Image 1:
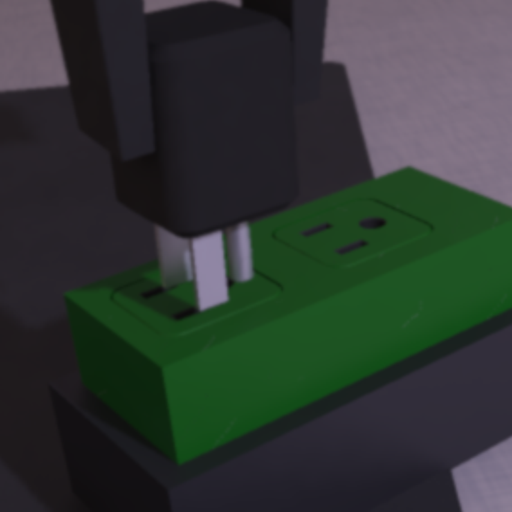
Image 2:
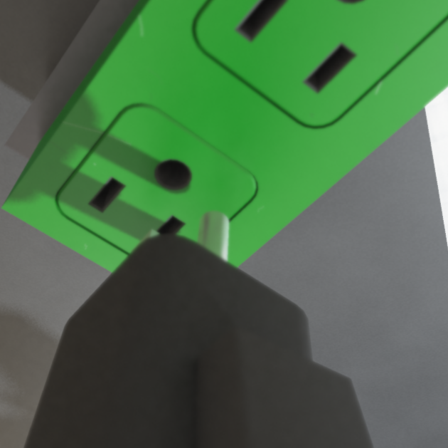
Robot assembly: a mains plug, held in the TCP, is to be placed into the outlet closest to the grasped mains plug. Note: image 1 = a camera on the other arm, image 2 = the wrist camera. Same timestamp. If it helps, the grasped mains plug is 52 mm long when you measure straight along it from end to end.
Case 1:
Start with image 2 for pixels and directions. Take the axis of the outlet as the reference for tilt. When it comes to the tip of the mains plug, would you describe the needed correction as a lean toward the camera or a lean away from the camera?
Toward
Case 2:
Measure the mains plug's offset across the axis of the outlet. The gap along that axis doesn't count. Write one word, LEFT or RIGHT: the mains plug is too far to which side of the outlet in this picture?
RIGHT
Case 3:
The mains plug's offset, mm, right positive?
8.1 mm
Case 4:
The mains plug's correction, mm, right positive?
-8.1 mm
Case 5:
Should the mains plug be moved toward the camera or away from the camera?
toward the camera
